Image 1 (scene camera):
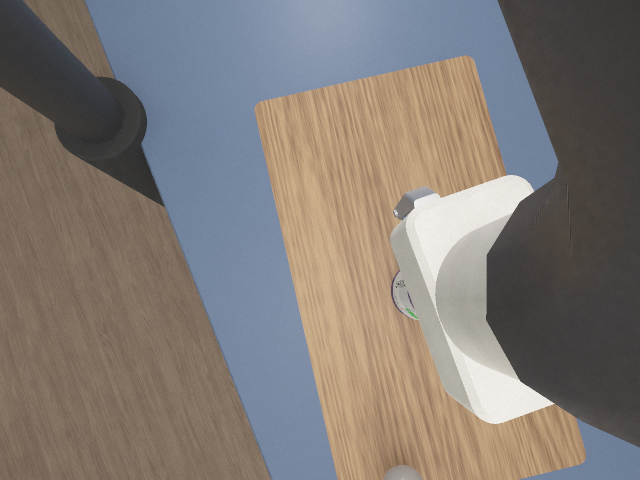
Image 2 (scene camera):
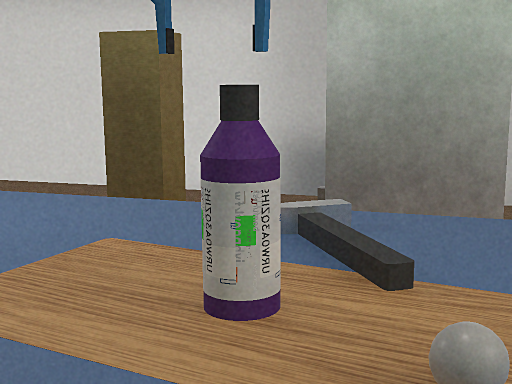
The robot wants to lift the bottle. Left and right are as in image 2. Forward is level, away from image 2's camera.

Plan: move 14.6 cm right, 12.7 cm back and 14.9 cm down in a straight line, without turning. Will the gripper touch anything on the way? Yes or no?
No
